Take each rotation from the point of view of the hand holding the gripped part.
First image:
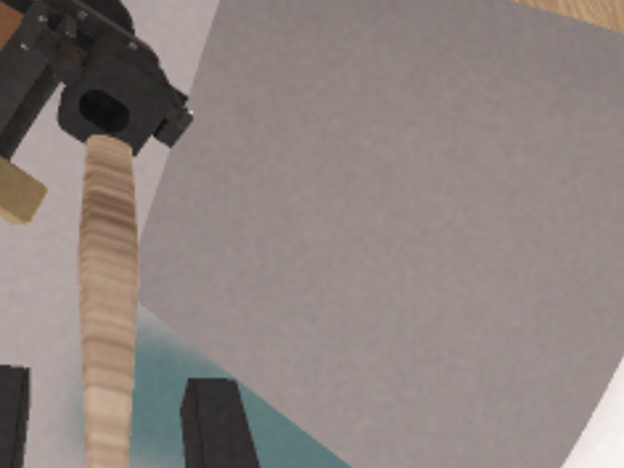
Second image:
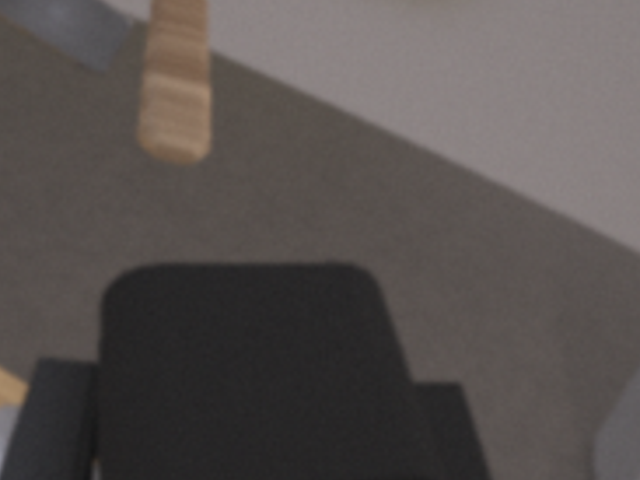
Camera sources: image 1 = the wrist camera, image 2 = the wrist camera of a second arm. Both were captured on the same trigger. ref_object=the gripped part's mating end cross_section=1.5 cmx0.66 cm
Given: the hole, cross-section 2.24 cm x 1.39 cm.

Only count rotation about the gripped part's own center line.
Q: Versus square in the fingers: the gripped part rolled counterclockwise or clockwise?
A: Clockwise
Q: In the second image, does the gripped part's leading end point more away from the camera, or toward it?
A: Toward
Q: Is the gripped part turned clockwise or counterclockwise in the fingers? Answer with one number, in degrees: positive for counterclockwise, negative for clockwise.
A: -15
